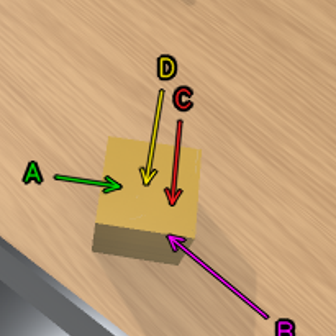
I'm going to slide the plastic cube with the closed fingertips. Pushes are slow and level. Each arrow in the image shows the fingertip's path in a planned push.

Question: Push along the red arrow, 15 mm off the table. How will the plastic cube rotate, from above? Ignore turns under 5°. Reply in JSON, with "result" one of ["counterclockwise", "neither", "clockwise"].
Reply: {"result": "clockwise"}
